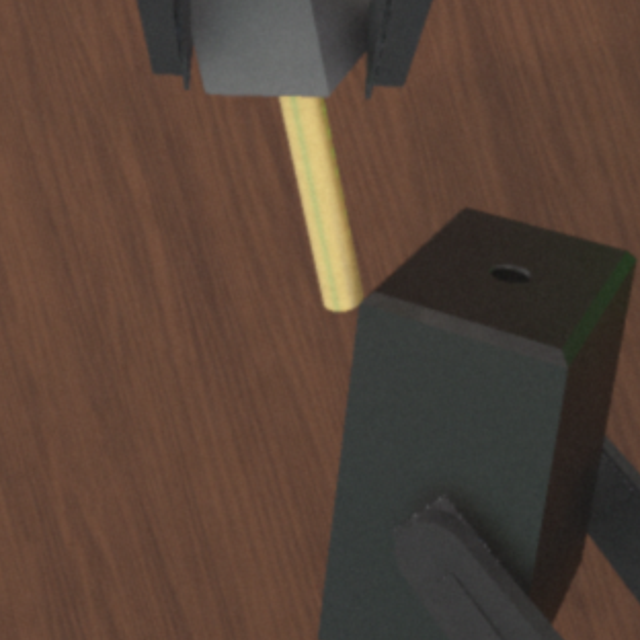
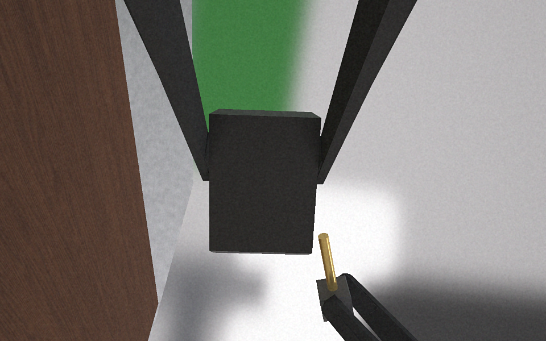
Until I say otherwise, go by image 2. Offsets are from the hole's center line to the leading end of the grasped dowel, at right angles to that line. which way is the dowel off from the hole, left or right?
right
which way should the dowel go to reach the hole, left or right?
left
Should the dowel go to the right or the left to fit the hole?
It should go to the left.
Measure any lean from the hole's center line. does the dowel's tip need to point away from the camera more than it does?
yes
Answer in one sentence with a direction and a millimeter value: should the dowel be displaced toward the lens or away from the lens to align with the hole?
It should be displaced 17.2 mm toward the lens.
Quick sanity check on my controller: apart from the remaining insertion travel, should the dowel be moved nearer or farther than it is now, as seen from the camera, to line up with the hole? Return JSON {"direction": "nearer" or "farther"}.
{"direction": "nearer"}
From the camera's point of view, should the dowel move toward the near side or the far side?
Toward the near side.
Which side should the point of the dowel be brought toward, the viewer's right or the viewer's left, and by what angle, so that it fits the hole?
The viewer's right, 13°
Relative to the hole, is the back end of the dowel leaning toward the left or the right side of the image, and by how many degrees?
Toward the right side, 13 degrees
